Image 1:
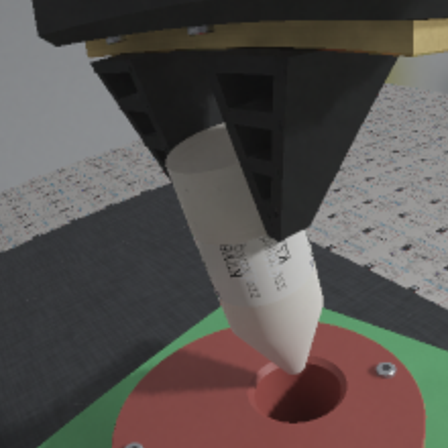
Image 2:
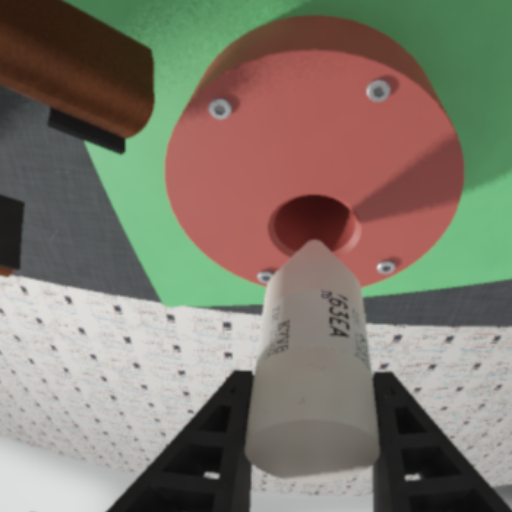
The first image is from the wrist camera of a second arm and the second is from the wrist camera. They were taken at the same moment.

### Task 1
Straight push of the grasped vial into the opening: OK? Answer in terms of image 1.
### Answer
No. Tilt the grasped vial's tail end 8° to the right and 7° further from the camera, pivoting on its tip. Then slide it straight in.
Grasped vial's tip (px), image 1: (294, 366)
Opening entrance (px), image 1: (297, 387)
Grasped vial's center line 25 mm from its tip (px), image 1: (275, 308)
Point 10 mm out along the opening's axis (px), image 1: (294, 363)
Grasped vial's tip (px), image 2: (314, 248)
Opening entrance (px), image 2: (314, 230)
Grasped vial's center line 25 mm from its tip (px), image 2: (314, 297)
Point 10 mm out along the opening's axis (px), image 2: (314, 250)
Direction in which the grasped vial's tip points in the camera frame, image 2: [0.01, -0.43, 0.90]
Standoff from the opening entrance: 9.0 mm
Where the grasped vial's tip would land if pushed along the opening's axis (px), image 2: (314, 230)
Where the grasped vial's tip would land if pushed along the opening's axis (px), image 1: (297, 386)
